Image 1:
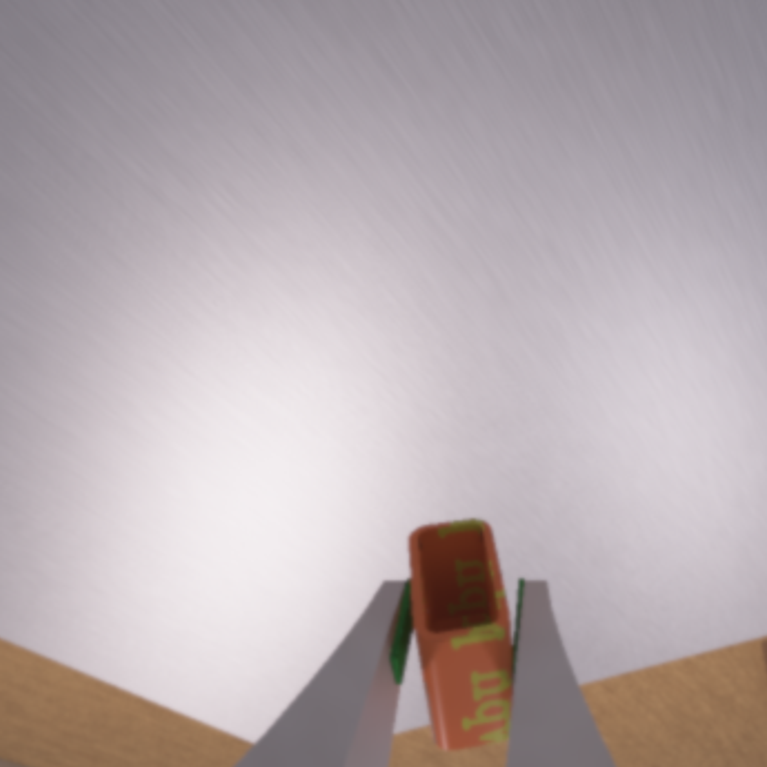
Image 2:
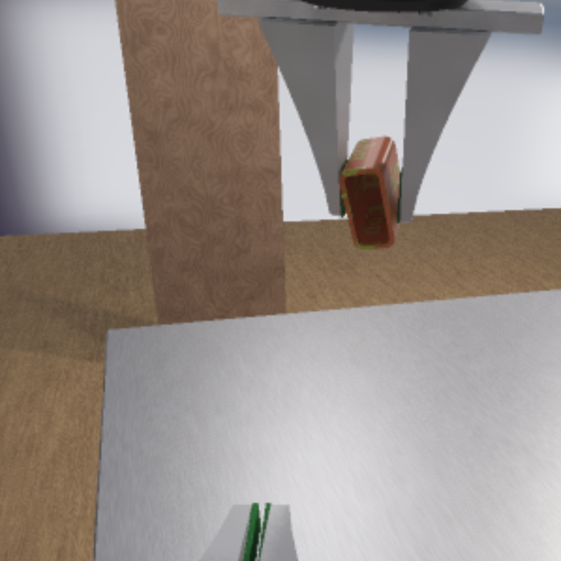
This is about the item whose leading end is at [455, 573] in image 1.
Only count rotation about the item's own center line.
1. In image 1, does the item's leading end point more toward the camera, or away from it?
Toward
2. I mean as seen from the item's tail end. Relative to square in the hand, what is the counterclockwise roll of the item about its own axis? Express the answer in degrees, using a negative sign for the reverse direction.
-13
